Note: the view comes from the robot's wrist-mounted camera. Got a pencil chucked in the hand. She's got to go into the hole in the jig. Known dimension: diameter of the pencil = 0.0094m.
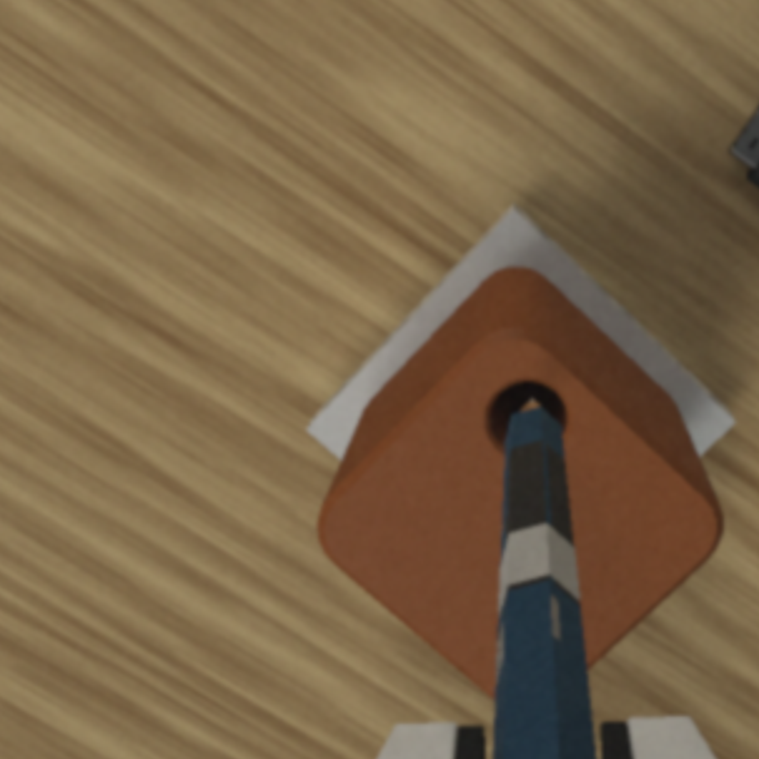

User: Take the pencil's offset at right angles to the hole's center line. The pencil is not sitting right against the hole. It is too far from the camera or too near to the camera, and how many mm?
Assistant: Too near to the camera, by 5 mm.
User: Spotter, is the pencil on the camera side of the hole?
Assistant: Yes
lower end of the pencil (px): (532, 402)
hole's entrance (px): (528, 420)
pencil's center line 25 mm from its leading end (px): (533, 446)
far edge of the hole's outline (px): (529, 457)
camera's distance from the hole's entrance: 22.4 cm
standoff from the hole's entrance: 5 mm
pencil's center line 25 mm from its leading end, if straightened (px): (533, 446)
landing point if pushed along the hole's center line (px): (532, 394)
